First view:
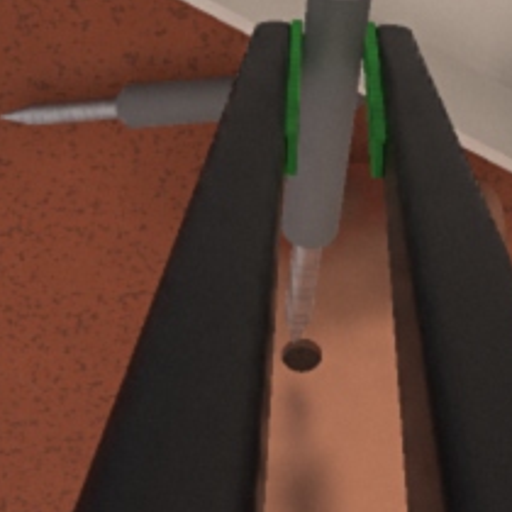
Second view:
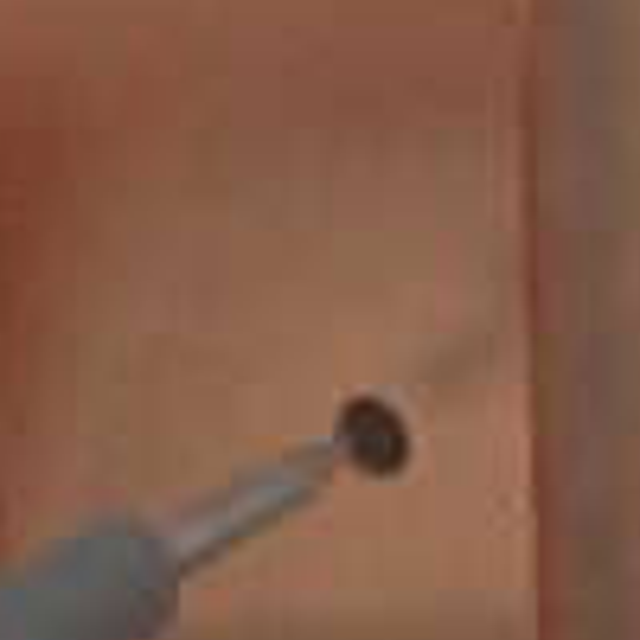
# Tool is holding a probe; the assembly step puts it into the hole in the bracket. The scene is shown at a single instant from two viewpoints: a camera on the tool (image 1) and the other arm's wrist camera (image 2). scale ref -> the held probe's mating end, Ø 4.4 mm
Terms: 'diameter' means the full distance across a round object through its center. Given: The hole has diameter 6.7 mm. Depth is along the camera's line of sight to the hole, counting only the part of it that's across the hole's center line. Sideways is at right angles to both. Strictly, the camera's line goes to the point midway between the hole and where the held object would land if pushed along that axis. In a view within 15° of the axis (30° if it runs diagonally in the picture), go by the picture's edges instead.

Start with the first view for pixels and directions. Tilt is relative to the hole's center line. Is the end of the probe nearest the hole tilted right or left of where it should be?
left

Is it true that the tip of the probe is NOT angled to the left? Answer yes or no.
no

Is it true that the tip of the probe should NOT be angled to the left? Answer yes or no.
yes

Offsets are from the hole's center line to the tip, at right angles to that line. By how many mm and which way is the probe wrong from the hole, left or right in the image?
1.2 mm left

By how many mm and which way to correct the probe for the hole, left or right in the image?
1.2 mm right

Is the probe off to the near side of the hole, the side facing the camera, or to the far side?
near

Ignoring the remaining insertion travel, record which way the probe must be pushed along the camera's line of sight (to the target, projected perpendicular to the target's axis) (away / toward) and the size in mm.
Away, 1.5 mm
